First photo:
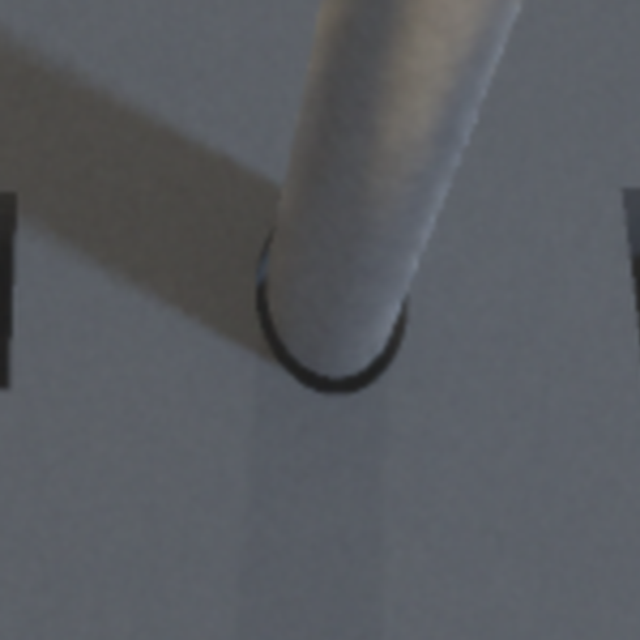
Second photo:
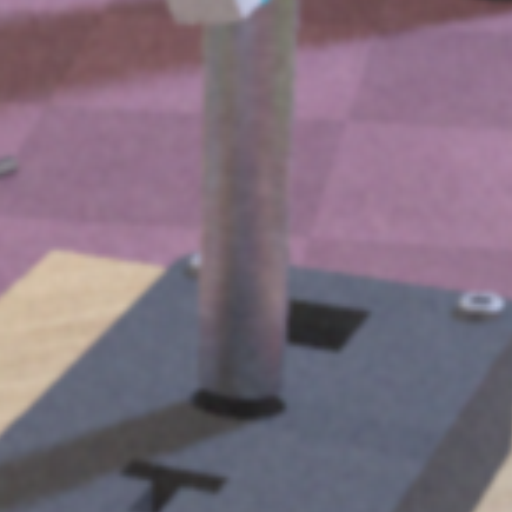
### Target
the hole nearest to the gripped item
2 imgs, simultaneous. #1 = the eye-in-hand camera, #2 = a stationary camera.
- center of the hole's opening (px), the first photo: (331, 293)
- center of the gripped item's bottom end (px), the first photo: (331, 286)
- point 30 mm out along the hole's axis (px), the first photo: (400, 73)
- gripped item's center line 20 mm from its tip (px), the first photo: (373, 145)
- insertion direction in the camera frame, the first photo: [-0.01, 0.50, 0.86]
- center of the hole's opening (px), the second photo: (237, 402)
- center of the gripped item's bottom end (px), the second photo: (240, 383)
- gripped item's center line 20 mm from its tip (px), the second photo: (245, 220)
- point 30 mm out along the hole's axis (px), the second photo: (246, 154)
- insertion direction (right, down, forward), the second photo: [0.02, 0.84, 0.54]
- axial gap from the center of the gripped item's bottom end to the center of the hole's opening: 2.6 mm
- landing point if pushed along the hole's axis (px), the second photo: (240, 403)
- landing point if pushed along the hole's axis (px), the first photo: (327, 300)
